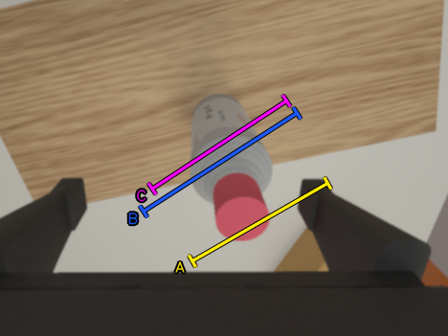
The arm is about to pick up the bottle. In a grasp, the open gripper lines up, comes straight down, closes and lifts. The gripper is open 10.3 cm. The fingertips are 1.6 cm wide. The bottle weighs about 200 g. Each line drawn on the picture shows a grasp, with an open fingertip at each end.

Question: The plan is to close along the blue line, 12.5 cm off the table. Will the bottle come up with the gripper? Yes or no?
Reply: No
